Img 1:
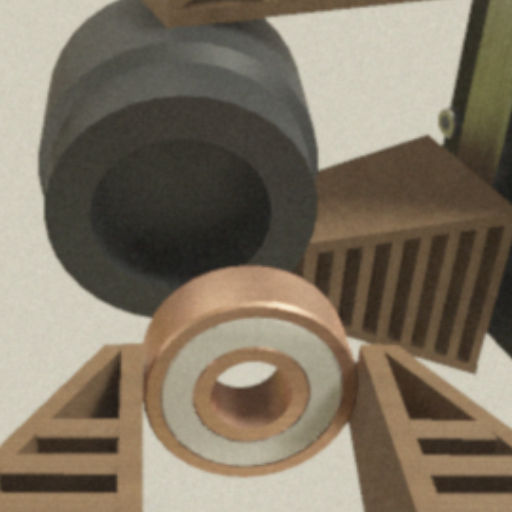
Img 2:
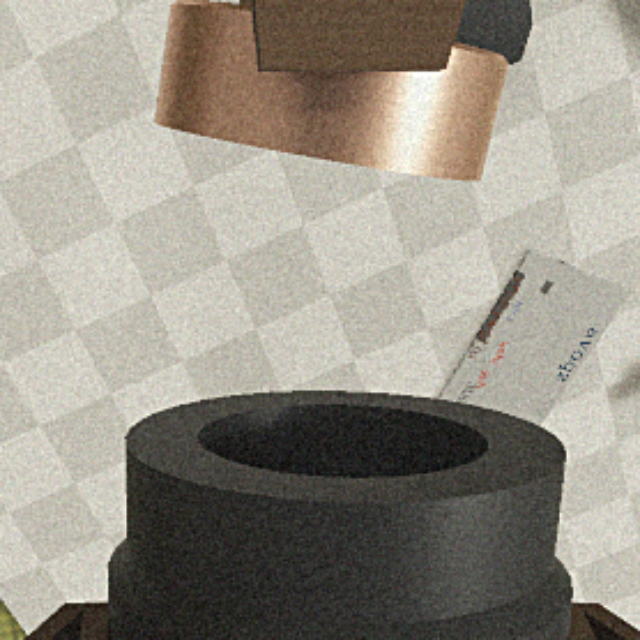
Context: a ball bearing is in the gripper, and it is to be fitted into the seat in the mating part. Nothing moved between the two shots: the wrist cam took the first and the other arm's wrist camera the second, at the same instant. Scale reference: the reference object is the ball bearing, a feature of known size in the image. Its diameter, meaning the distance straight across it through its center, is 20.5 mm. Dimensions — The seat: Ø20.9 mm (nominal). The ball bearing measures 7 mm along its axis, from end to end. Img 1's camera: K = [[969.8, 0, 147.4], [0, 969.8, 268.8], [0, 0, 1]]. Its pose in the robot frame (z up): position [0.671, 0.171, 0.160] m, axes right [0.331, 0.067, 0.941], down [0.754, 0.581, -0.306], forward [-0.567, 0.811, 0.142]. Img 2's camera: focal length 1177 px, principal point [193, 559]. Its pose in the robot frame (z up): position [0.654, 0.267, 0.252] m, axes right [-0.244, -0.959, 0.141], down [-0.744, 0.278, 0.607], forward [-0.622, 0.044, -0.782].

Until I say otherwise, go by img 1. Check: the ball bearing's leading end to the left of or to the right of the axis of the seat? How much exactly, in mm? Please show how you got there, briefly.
Leading end at [242, 355], seat at [180, 218]
Gap along the axis ≈ 19.7 mm
Pushed straight in, it lands at [229, 238]
Its miss has a component of 46.7 px to the right
Scale that way ≈ 8.66 px/mm
Offset = 46.7 / 8.66 = 5.4 mm
Answer: 5.4 mm right

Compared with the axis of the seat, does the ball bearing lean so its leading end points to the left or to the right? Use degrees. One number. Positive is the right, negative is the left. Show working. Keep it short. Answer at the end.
Leading end at [242, 355]
10 mm back along its center line: [255, 416]
If it were straight, that would be at [251, 429]
The difference has a component of 5.0 px to the right
At about 10.89 px/mm, that's 5.0 / 10.89 = 0.5 mm
Its back end leans asin(0.5 / 10) = 3° that way, so its leading end points to the left
Answer: -3

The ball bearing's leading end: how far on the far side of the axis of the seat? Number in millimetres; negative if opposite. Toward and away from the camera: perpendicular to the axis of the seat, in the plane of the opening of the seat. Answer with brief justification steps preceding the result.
Img 1: leading end at [242, 355], seat at [180, 218]
Img 2: leading end at [316, 150], seat at [341, 436]
Let g be the gap along the axis, d the offset away from img 1's camera, and s the offset to the right in img 1
s ≈ 5.4 mm
In img 1 it looks 14.1 mm out along the axis: 0.58 g + 0.82 d - 0.03 s = 14.1
In img 2 it looks 17.6 mm out along the axis: 0.97 g - 0.05 d - 0.24 s = 17.6
Solving: g = 19.7 mm, d = 3.5 mm
Answer: +3.5

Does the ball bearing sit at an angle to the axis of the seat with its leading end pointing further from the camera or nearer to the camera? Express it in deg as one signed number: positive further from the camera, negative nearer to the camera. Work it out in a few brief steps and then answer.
If it were straight, the ball bearing would be seen about 44° from end-on
It's seen about 35° from end-on
Its back end leans 44 - 35 = 9° nearer to the camera, so its leading end points further from the camera
Answer: +9
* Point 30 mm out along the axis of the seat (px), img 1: [190, 409]
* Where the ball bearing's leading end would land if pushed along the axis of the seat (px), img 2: [305, 458]

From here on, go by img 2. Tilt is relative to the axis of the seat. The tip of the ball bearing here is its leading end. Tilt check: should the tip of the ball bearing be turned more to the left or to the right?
right

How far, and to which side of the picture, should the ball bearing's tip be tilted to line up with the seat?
9° to the right
